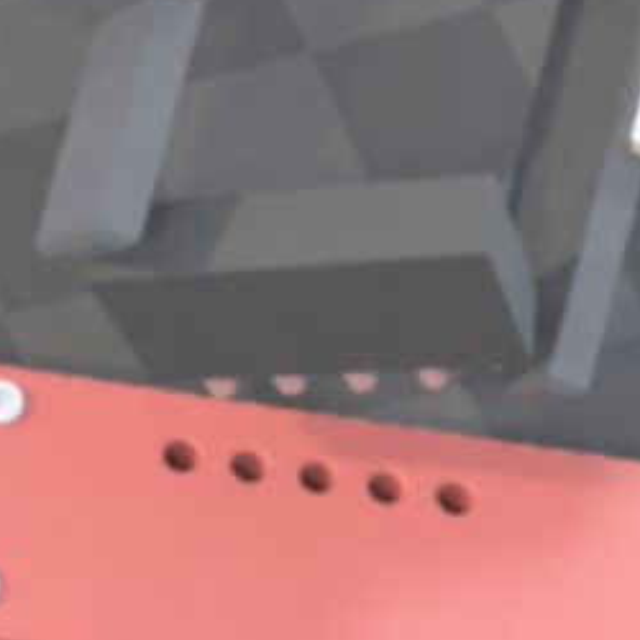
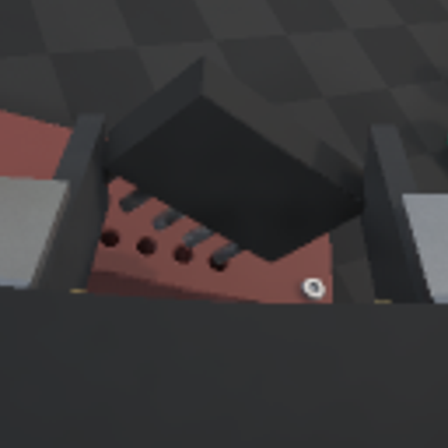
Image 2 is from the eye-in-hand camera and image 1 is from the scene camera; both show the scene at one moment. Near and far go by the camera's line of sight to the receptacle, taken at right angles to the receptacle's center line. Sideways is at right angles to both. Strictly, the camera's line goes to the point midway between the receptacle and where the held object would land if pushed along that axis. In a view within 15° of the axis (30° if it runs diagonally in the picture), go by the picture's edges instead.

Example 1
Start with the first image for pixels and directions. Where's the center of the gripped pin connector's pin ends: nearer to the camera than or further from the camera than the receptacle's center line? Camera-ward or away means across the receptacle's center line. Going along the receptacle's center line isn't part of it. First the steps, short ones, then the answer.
The first image: lower end at (362, 379), receptacle at (317, 475)
The second image: lower end at (157, 224), receptacle at (146, 246)
Let g be the gap along the axis, d the offset away from the first image's camera, and s the offset to the right in the first image
s ≈ -0.1 mm
In the first image it looks 11.9 mm out along the axis: 0.46 g + 0.89 d = 11.9
In the second image it looks 4.8 mm out along the axis: 0.55 g - 0.83 d + 0.01 s = 4.8
Solving: g = 16.2 mm, d = 5.0 mm
Answer: Further

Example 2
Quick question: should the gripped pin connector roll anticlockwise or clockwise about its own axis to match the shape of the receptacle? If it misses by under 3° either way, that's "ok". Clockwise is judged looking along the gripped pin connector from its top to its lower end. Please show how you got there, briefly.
Across its lower end, its midline runs from (211, 386) to (523, 371)
Matched to the receptacle, that would run from (211, 386) to (523, 371)
So it's rolled about 0°
Answer: ok
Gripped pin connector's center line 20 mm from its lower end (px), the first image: (318, 296)
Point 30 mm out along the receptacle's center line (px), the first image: (373, 357)
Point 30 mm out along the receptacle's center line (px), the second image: (187, 164)
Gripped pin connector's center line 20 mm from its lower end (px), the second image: (230, 177)
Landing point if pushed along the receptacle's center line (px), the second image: (137, 263)
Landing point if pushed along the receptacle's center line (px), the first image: (333, 441)
